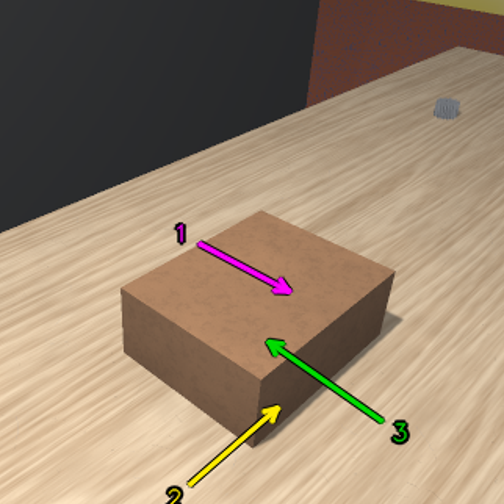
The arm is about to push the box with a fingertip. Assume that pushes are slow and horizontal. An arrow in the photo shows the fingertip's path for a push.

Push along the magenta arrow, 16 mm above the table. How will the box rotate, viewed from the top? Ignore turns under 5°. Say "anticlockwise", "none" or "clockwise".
clockwise
